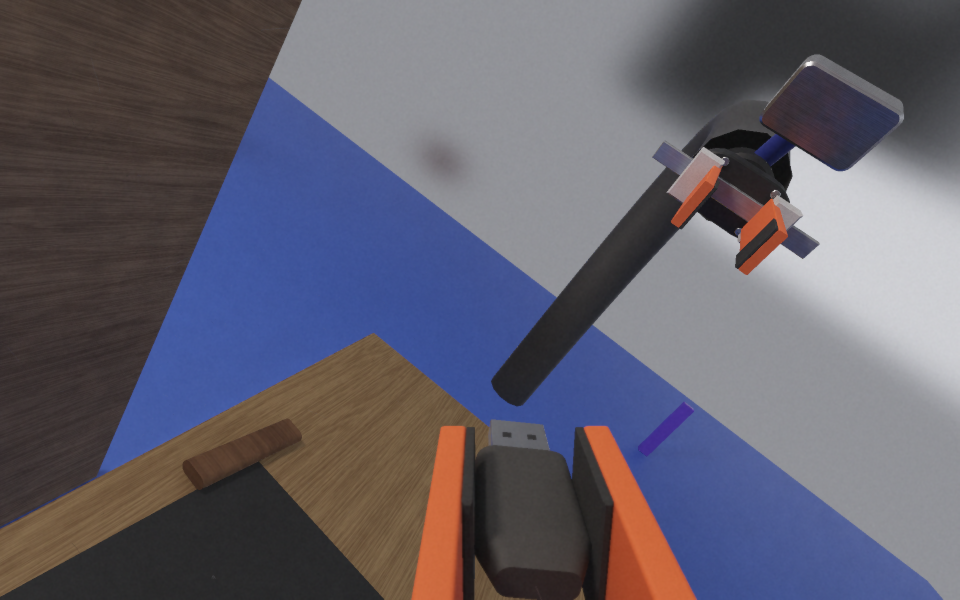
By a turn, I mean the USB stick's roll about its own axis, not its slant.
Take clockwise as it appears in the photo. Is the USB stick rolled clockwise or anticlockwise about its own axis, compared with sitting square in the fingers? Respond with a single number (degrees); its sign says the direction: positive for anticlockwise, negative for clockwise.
-7
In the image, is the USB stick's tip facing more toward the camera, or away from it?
Away
